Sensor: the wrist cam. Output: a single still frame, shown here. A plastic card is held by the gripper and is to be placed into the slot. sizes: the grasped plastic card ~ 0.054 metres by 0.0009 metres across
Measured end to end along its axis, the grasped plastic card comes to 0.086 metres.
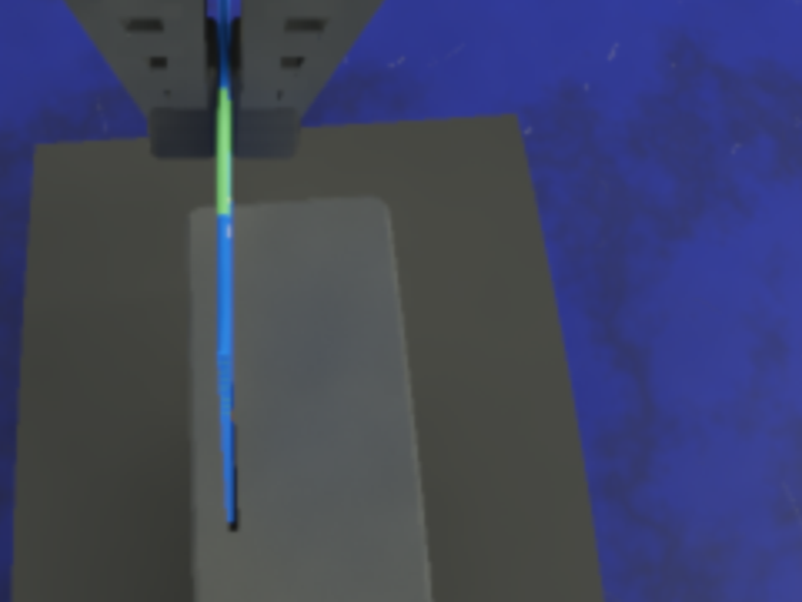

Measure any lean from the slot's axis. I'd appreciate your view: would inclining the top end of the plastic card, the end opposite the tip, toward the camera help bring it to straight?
No
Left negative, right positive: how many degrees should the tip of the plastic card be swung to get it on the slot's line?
2.8°
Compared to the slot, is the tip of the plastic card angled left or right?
Left.
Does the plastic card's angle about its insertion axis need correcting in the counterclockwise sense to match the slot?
Yes.
